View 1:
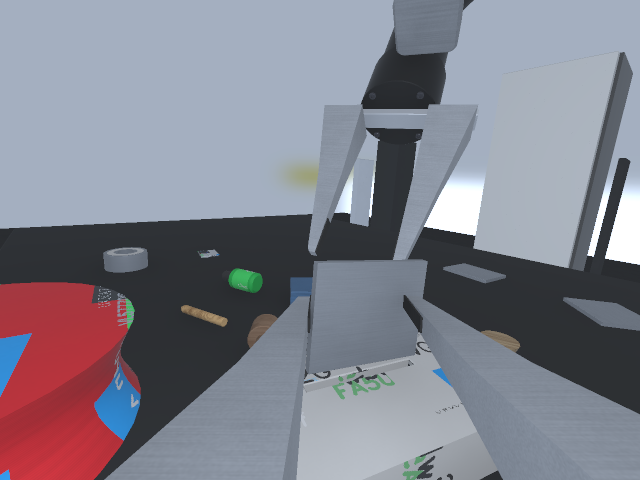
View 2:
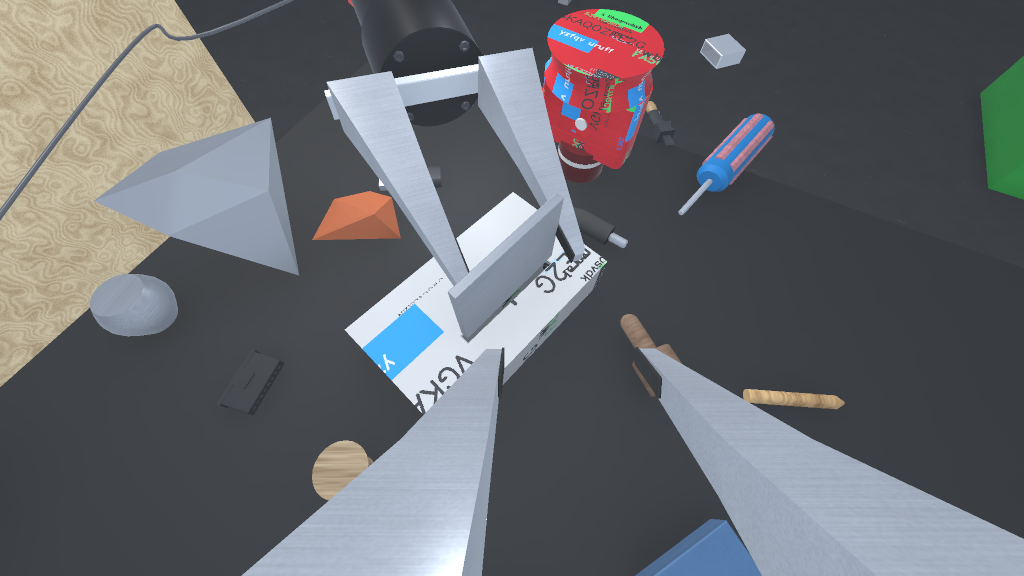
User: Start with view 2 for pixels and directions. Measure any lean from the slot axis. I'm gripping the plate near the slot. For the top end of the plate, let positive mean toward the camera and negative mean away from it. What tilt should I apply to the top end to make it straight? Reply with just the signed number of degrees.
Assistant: -4.2
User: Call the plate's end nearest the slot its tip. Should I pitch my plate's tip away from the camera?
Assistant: No.
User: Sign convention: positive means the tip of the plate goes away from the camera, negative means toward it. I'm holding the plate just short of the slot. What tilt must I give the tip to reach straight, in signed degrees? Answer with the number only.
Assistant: -4.2
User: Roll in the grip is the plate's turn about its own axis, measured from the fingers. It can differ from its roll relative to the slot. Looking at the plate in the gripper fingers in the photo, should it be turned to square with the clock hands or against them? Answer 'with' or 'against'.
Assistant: with
